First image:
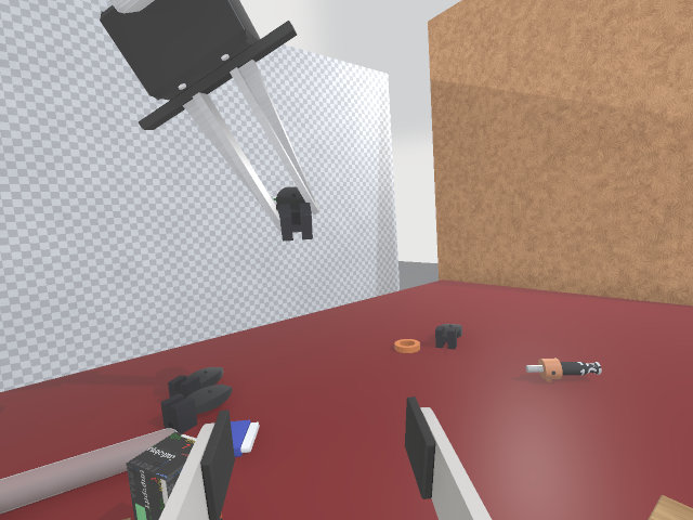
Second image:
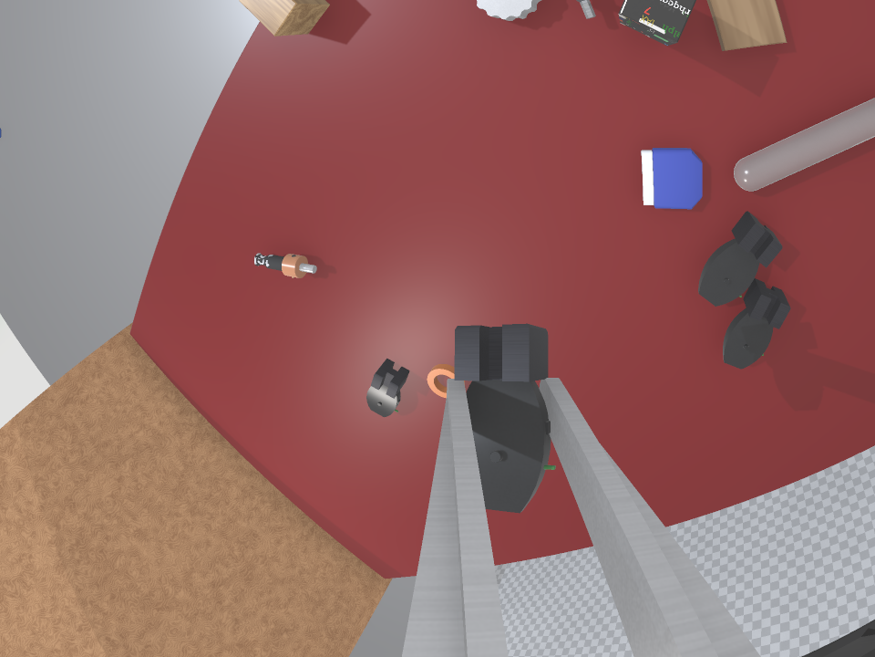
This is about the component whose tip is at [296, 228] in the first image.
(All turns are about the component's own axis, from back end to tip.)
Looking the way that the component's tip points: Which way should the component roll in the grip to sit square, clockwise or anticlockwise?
clockwise
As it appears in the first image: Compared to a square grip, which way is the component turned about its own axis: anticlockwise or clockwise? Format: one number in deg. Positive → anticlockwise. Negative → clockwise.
-28
